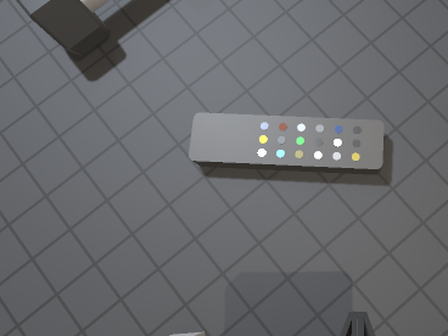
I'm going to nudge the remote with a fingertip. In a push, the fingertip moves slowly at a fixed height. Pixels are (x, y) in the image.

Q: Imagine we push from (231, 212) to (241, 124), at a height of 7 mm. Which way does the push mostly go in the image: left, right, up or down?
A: up

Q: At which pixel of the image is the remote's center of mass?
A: (288, 143)

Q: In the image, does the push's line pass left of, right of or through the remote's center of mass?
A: Left of it

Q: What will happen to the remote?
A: It slides, and turns clockwise by about 25° (seen from above).
